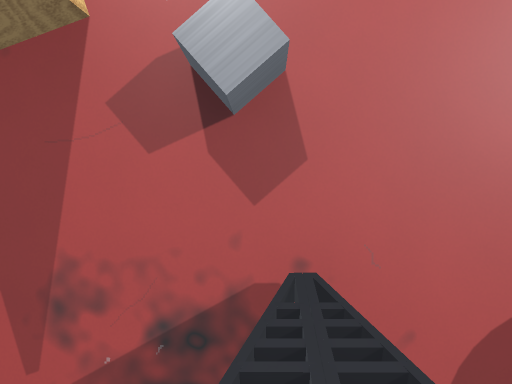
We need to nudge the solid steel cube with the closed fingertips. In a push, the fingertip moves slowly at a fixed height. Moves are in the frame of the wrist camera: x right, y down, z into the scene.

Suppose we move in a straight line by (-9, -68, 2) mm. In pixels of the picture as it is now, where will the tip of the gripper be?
(271, 52)

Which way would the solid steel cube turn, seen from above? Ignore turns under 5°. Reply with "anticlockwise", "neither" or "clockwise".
anticlockwise

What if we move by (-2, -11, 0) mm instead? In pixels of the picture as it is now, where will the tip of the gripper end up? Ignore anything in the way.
(297, 246)
